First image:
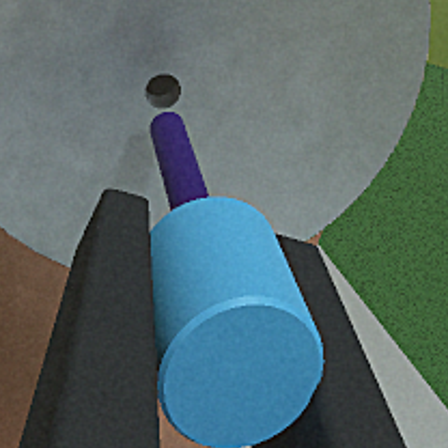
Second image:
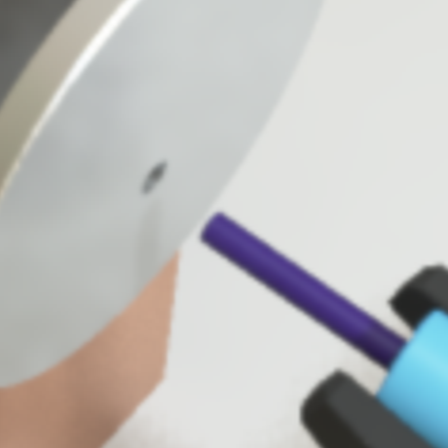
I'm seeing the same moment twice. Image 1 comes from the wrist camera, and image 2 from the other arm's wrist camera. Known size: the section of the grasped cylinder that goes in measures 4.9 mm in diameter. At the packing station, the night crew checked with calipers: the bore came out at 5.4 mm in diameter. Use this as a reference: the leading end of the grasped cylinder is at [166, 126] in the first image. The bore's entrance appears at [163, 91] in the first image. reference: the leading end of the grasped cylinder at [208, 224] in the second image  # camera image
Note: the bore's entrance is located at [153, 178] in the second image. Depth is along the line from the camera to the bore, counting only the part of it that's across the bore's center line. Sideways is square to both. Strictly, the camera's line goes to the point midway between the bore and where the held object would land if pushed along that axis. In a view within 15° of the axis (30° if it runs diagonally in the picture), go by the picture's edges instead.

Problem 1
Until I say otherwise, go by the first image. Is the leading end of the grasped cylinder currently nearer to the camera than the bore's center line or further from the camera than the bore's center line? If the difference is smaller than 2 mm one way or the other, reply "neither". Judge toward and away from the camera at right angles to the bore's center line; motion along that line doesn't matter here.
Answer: neither
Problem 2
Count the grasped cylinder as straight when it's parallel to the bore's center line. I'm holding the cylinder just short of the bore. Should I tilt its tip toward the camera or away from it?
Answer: Away from the camera.
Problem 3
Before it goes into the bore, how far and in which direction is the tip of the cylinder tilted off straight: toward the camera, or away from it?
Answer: 5° toward the camera
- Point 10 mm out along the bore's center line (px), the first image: [171, 117]
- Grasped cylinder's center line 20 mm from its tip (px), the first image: [191, 206]
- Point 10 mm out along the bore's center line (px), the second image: [213, 220]
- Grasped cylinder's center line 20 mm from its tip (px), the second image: [334, 312]
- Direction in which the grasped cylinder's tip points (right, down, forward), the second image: [-0.80, -0.52, 0.30]
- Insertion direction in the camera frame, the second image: [-0.77, -0.51, 0.38]
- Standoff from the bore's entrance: 9 mm
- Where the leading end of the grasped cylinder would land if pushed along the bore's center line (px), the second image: [153, 184]
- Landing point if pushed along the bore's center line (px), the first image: [159, 101]
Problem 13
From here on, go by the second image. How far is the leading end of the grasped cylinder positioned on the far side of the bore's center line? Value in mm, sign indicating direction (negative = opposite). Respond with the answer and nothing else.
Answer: +1
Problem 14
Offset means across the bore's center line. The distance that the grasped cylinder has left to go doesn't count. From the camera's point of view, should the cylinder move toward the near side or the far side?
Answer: Toward the near side.
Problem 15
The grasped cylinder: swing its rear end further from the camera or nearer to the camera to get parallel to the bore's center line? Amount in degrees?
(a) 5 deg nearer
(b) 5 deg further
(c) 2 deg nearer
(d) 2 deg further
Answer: a
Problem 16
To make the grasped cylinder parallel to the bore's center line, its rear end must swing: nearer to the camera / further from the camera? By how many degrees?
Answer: 5 deg nearer
